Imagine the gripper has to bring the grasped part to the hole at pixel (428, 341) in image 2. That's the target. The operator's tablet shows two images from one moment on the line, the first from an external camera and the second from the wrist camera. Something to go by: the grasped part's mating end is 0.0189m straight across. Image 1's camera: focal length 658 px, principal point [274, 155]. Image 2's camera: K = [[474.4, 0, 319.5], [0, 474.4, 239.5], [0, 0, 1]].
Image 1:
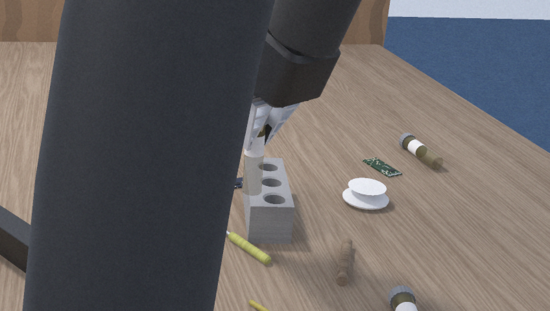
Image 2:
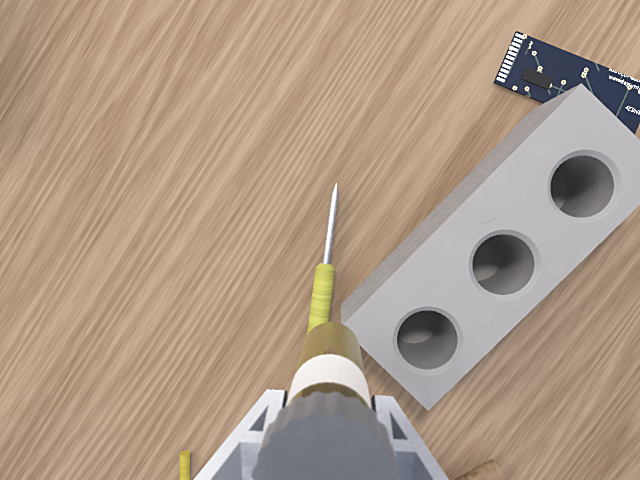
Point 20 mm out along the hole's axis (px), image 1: [276, 181]
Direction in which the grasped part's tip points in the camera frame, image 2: [0.04, -0.03, 1.00]
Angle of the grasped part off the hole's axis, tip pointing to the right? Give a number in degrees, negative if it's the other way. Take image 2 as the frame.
-1
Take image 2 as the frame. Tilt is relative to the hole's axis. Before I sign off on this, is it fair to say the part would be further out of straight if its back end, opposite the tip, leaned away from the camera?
No
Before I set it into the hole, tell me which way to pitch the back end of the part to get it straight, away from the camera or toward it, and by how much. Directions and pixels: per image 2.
Away from the camera by 2°
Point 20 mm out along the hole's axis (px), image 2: [439, 358]
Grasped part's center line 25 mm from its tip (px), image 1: [253, 168]
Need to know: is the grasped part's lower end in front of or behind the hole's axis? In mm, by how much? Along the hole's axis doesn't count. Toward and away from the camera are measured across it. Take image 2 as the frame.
11.9 mm in front
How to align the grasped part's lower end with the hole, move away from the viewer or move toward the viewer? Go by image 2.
Away
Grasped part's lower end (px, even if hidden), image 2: [331, 349]
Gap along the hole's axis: 18.4 mm
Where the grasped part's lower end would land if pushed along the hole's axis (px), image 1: [250, 208]
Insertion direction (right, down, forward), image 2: [0.05, -0.06, 1.00]
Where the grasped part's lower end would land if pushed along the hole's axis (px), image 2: [332, 335]
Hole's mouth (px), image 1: [274, 198]
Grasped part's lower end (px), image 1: [251, 191]
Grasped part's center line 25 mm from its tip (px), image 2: [330, 372]
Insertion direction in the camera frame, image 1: [-0.08, 0.91, 0.40]
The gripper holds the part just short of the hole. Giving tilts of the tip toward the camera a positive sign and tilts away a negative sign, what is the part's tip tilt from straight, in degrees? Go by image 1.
+2°
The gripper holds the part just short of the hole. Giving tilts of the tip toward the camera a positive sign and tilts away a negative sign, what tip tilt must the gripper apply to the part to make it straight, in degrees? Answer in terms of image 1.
-2°
